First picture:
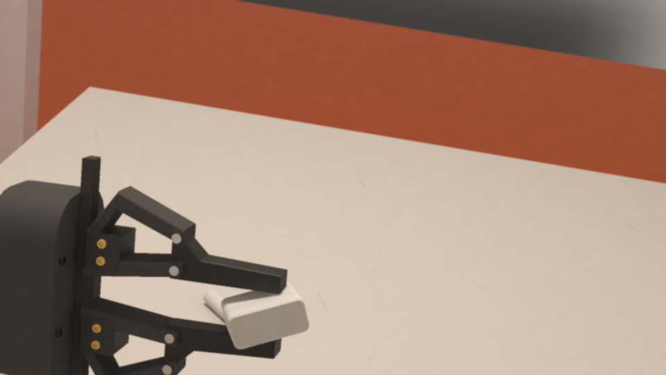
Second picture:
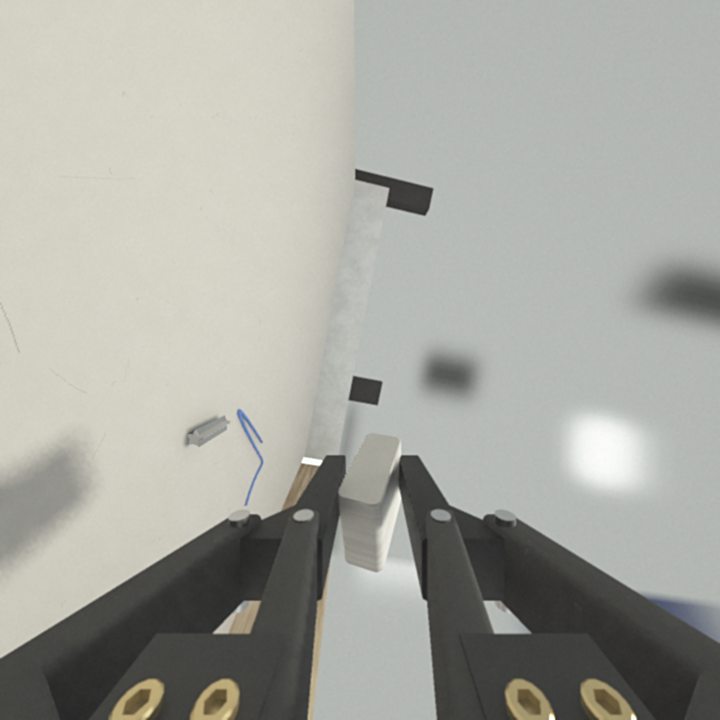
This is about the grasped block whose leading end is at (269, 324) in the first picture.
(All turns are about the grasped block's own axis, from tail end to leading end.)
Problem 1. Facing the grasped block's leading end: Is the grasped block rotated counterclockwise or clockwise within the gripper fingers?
Counterclockwise
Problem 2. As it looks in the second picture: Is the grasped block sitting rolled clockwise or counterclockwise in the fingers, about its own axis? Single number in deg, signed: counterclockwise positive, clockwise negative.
-18
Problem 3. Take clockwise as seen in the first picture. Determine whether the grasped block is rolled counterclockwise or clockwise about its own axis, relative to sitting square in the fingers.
Counterclockwise
